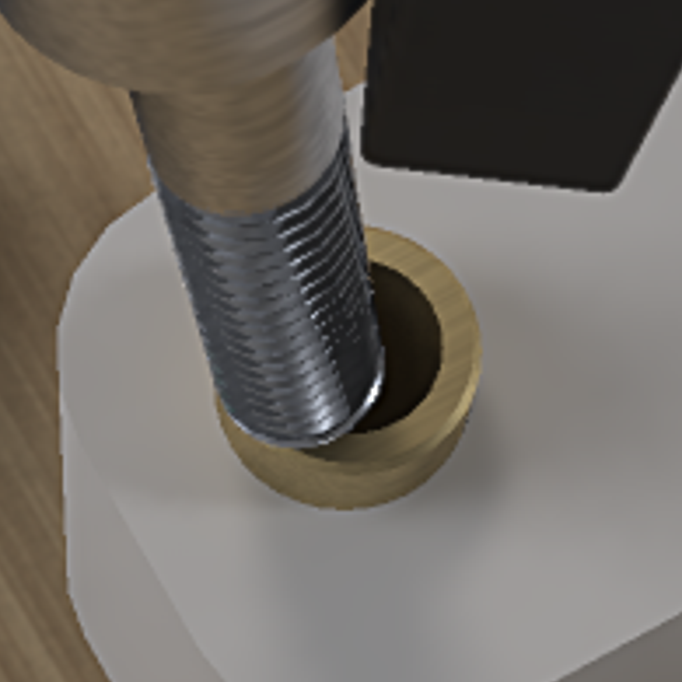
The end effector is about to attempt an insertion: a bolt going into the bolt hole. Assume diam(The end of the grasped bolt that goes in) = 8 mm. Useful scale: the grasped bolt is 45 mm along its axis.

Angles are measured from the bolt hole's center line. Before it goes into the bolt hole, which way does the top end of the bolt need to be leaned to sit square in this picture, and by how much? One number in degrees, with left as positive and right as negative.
-9°
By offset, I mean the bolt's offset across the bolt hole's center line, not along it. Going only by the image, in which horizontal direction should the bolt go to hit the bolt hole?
Rightward
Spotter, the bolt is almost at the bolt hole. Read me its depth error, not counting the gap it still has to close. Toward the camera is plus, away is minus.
+2.0 mm
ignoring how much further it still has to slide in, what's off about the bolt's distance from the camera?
it's too close
